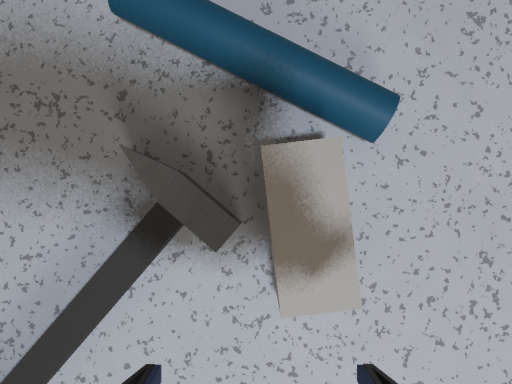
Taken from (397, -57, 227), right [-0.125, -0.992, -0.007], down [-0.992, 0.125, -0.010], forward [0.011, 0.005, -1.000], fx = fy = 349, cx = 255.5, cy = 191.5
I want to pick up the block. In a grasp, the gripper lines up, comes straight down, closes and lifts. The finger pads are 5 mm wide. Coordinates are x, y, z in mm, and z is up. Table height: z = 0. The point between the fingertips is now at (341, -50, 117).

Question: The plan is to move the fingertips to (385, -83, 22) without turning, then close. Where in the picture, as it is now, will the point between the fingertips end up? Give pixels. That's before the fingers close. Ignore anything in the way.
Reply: (306, 209)

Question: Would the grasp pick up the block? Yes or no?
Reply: Yes
